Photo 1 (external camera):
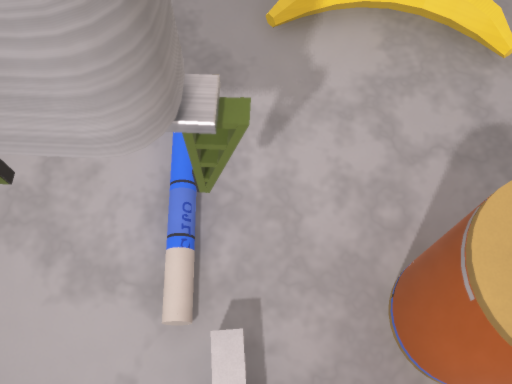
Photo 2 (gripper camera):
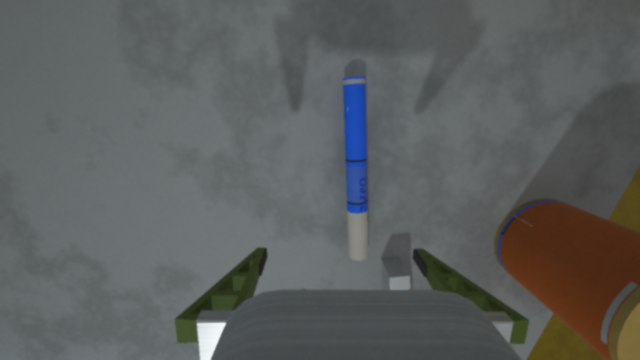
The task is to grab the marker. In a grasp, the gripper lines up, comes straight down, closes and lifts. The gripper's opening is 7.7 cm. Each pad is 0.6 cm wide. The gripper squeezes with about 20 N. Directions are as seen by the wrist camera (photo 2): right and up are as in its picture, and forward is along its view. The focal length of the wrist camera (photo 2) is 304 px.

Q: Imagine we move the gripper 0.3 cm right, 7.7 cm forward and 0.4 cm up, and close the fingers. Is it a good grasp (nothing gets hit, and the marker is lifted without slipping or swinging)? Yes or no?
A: No

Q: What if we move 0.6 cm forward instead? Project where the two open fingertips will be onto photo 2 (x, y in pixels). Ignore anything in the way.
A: [269, 249] and [409, 250]

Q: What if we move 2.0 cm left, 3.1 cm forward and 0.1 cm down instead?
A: [243, 241] and [365, 242]

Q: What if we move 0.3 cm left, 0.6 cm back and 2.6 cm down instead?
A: [259, 306] and [410, 307]

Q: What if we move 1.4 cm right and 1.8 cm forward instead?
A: [296, 245] and [427, 246]
